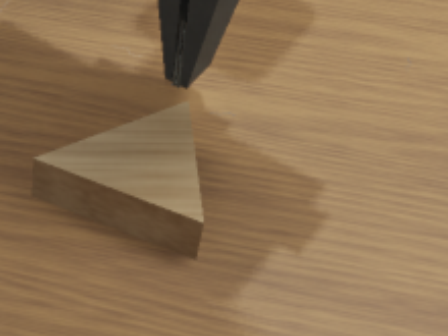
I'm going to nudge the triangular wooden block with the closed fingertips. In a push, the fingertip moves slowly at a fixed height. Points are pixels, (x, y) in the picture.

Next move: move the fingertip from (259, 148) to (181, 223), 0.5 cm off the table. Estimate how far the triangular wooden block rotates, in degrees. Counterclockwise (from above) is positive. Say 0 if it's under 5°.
-27
